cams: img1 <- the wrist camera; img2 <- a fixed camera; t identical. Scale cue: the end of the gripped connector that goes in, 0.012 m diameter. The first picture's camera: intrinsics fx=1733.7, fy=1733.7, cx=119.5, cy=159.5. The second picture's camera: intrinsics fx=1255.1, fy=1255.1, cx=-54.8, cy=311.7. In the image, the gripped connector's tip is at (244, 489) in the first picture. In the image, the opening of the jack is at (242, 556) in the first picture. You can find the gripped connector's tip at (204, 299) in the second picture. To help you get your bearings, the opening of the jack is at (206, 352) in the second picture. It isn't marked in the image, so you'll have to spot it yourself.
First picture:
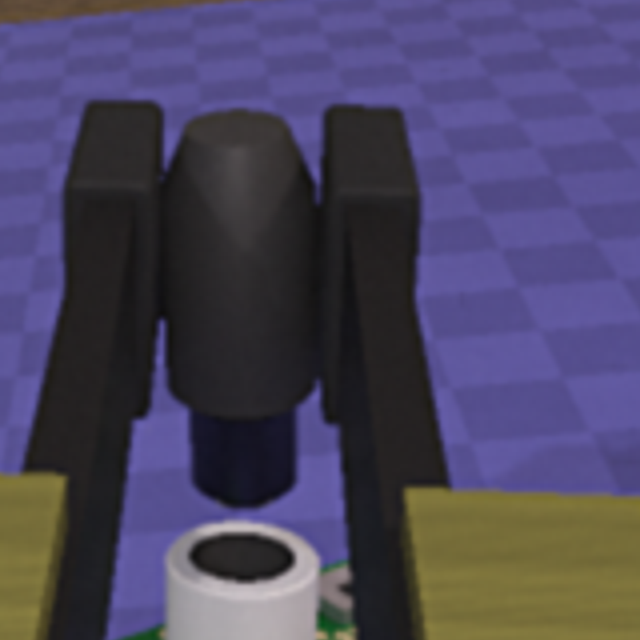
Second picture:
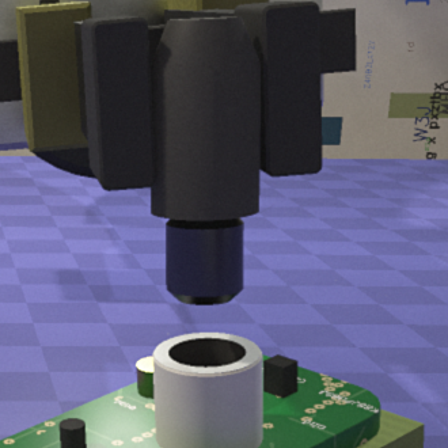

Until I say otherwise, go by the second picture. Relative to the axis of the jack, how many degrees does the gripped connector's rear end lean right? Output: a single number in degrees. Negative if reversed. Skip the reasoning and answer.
1.2
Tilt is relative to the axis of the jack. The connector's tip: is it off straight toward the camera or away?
Toward, by 7.4°.
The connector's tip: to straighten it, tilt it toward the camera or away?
Away, by 7.4°.
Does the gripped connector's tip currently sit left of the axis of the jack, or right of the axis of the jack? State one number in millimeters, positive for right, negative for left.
-0.2
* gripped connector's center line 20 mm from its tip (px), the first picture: (240, 329)
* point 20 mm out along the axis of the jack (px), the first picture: (246, 392)
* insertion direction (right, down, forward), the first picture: [0.00, 0.96, 0.26]
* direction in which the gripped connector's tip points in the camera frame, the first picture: [0.05, 0.93, 0.38]
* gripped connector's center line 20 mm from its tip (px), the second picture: (204, 173)
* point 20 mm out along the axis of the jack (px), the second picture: (204, 232)
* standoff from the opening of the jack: 8.8 mm
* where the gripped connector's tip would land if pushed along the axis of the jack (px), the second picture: (205, 350)
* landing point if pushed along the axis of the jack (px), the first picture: (242, 560)
